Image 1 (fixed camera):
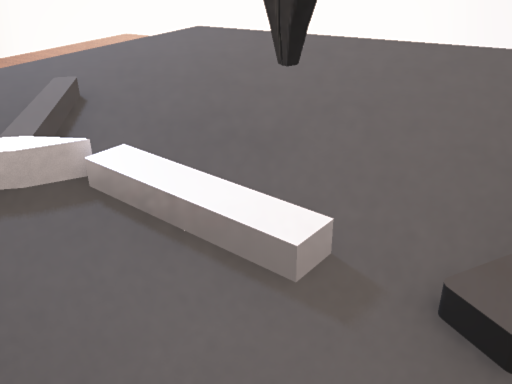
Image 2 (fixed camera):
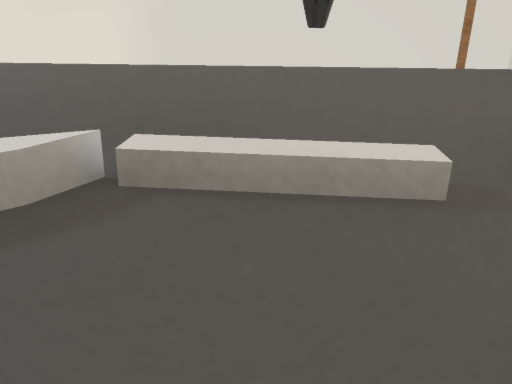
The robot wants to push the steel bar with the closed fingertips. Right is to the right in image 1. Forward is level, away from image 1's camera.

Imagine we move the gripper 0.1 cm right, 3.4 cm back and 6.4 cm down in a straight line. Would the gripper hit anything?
No
